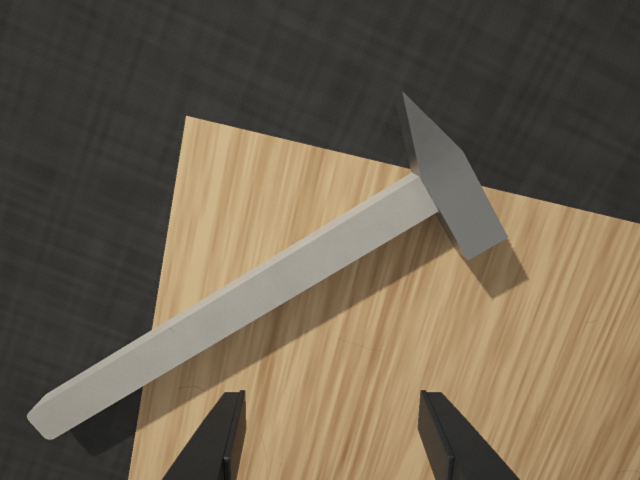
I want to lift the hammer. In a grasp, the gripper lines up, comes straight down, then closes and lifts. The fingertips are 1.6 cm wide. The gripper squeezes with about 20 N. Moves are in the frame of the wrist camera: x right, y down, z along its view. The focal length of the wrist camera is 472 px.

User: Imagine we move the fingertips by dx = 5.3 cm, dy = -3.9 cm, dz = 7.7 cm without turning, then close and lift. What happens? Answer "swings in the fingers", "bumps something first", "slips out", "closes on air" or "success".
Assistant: closes on air

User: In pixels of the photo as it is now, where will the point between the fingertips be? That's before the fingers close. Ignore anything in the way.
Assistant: (429, 282)

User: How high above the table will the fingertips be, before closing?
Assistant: 0.5 cm

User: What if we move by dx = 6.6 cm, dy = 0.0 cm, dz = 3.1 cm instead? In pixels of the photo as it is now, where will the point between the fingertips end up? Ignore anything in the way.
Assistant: (483, 383)

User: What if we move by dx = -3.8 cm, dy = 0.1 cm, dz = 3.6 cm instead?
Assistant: (244, 382)

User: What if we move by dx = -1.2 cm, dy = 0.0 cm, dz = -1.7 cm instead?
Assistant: (297, 427)

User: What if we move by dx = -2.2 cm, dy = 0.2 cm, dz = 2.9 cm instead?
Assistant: (279, 390)

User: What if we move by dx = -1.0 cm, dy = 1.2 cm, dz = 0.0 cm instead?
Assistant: (306, 442)

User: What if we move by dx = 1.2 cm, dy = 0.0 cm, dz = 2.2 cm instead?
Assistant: (361, 389)

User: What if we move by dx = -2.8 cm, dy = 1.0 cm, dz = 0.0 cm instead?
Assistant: (256, 436)

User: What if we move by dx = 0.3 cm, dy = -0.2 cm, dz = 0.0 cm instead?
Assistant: (339, 405)
